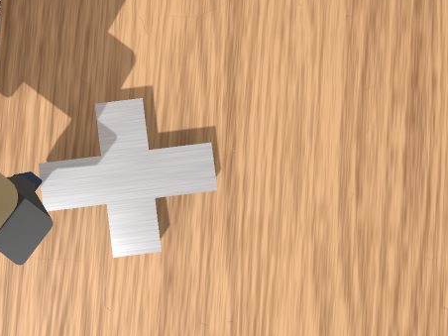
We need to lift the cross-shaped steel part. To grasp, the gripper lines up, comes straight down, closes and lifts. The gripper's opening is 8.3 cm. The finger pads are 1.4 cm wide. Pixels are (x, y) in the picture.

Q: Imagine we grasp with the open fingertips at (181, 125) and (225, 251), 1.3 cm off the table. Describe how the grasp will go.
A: It swings in the fingers, since they grip too far from its center of mass.
